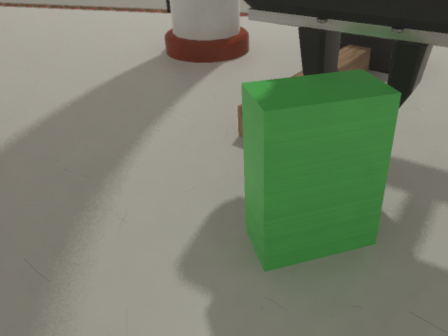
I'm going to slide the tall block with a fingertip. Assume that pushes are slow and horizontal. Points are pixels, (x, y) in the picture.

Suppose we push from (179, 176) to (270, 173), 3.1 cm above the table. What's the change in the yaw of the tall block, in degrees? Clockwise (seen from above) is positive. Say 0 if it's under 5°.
12
